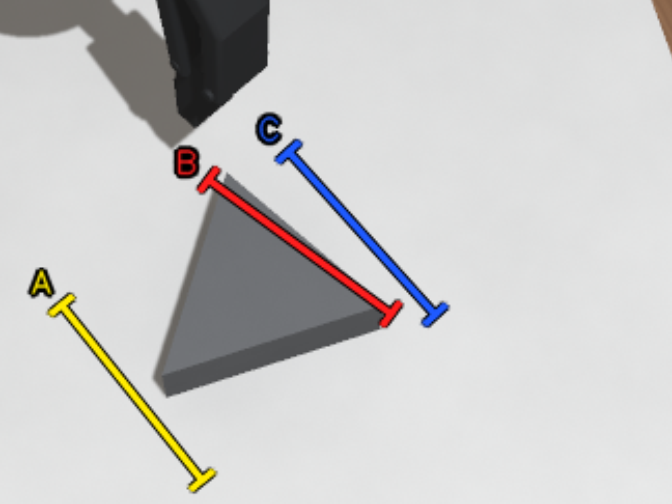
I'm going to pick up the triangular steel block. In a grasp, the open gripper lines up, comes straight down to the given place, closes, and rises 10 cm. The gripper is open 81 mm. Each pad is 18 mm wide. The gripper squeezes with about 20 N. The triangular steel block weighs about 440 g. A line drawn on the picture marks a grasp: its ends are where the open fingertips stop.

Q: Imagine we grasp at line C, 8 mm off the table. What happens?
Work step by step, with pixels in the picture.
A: Open fingertips: (288, 151) and (435, 314)
Way in: clear.
Between the pads: nothing. They close 7 mm to the side of it.
Answer: The fingers miss it, and close on air.
